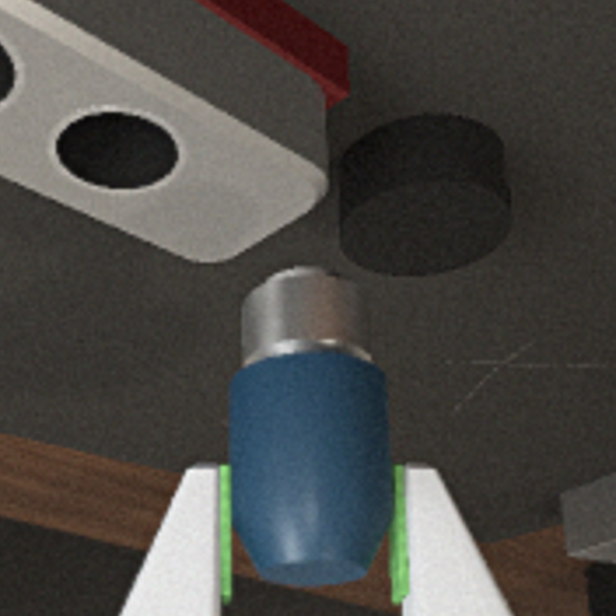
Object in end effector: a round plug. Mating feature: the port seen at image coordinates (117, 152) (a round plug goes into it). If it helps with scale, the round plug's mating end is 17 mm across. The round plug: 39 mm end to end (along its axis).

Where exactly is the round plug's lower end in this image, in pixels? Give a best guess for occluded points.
[305, 290]

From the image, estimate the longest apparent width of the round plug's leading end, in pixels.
88

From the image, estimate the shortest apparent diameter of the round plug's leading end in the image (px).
44

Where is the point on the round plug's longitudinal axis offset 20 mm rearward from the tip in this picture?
[308, 428]

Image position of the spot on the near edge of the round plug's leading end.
[309, 267]

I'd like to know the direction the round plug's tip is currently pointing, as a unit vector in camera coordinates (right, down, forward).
[0.00, -0.96, 0.29]

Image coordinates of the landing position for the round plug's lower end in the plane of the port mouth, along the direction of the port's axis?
[300, 137]

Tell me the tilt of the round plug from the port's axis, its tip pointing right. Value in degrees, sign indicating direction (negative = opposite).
0

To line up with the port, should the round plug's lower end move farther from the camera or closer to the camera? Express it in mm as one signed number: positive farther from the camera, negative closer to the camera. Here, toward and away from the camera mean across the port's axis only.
3.6
